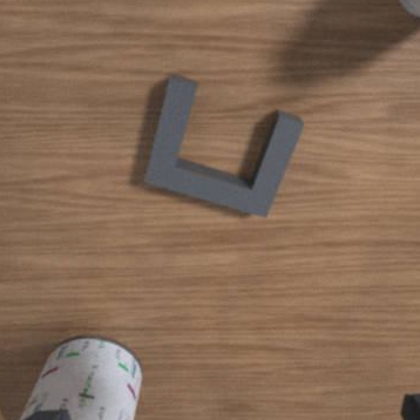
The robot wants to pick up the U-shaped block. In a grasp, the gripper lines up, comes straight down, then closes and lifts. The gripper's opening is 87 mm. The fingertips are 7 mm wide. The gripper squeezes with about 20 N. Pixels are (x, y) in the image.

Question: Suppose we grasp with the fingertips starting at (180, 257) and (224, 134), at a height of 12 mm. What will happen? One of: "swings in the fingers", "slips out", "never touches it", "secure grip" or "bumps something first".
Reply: secure grip
